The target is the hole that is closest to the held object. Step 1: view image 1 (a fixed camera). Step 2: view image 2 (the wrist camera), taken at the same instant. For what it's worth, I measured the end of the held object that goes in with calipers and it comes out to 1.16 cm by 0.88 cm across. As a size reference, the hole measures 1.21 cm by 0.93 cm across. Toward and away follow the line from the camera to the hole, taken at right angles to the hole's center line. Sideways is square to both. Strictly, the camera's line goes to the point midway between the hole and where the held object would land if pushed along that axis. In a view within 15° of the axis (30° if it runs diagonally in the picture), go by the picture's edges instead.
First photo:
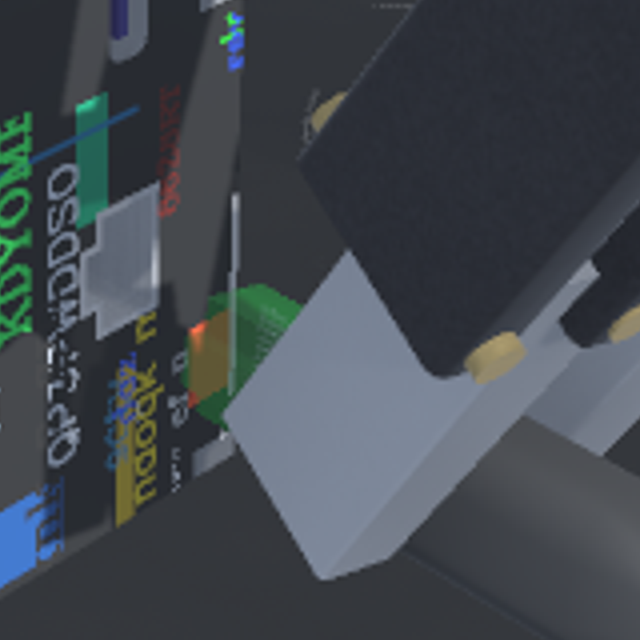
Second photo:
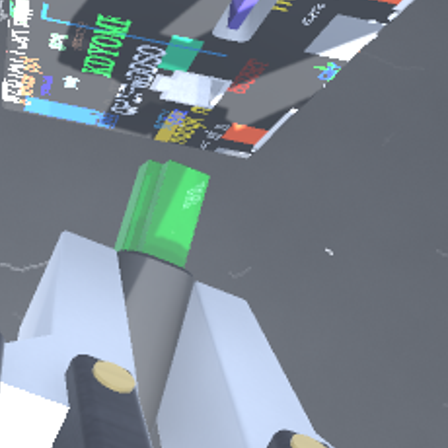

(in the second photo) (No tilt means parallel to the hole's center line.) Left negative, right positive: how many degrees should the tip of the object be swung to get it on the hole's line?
-7.5°

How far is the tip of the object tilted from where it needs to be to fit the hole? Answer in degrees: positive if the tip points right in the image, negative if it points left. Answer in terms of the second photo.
+7.5°

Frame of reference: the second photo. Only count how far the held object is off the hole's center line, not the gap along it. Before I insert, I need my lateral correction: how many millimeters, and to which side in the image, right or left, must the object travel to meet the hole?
1 mm, right

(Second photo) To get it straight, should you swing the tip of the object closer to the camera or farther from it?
closer

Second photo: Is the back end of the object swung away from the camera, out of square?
No

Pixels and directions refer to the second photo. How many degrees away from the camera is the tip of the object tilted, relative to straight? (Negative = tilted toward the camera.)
3.0°

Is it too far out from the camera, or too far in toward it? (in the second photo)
Too far out from the camera, 4 mm.

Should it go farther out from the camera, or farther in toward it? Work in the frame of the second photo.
Farther in toward the camera, 4 mm.

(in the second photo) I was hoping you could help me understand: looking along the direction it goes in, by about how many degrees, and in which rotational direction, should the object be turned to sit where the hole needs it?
7.9° counterclockwise

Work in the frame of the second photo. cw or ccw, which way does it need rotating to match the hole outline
ccw

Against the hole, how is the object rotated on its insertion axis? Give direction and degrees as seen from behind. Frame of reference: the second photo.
Clockwise 7.9°
